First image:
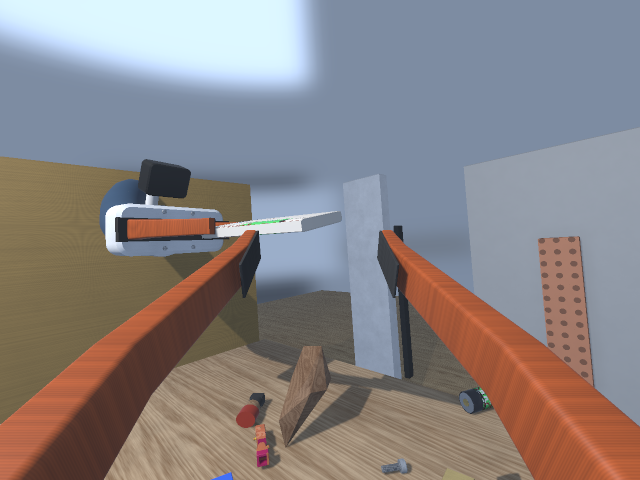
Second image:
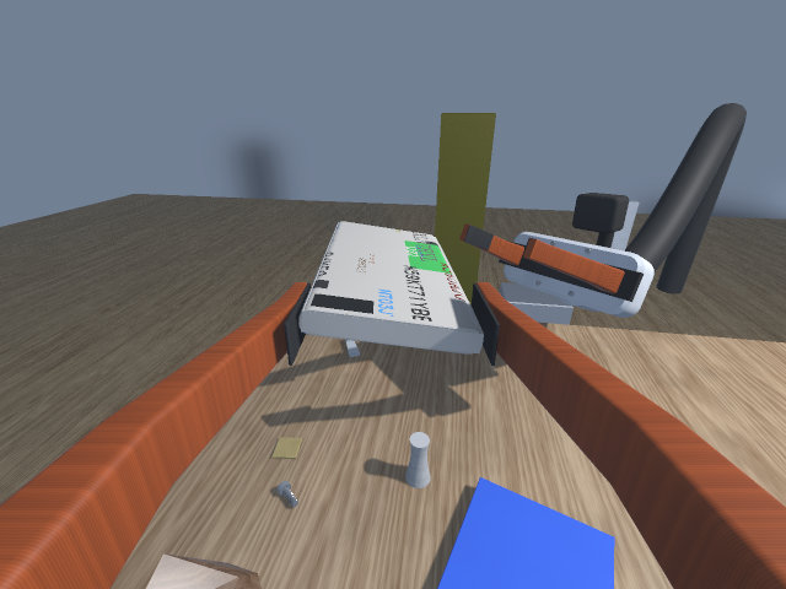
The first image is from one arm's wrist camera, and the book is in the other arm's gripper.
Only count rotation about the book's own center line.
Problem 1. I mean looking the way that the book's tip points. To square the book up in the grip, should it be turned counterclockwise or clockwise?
counterclockwise
